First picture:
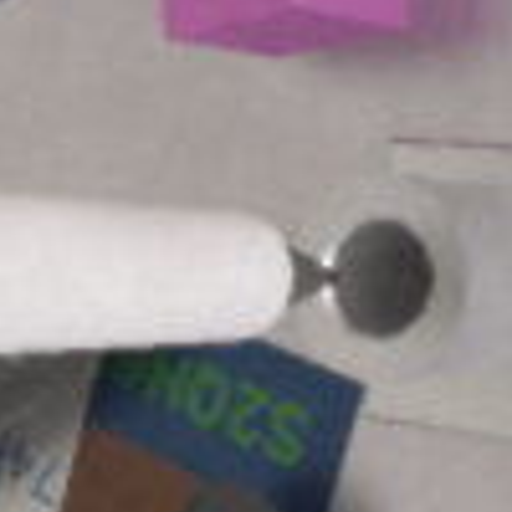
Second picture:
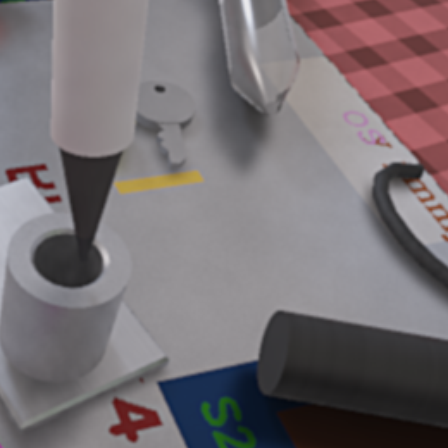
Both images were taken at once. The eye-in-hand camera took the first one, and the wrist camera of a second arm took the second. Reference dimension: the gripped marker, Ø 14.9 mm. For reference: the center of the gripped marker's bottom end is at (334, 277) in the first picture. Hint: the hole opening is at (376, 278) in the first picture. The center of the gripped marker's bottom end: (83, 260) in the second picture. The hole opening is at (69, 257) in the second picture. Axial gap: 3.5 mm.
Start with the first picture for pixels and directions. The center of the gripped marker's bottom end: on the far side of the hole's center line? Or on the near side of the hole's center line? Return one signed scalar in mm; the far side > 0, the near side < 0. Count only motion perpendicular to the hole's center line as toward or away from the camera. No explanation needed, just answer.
4.3

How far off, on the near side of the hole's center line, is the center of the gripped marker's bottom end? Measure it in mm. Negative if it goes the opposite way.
-4.3

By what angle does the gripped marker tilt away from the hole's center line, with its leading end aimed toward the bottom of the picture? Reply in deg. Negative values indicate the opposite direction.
0

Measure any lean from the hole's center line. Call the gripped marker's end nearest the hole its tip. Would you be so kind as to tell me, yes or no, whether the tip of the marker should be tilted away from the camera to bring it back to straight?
No

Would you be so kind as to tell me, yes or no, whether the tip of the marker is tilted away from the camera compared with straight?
Yes
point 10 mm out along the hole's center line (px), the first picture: (334, 277)
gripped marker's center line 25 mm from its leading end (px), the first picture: (252, 276)
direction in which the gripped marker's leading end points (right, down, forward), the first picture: [0.47, -0.01, 0.88]
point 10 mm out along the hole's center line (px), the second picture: (76, 225)
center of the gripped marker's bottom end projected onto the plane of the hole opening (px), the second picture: (81, 271)
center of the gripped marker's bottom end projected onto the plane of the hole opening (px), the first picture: (348, 277)
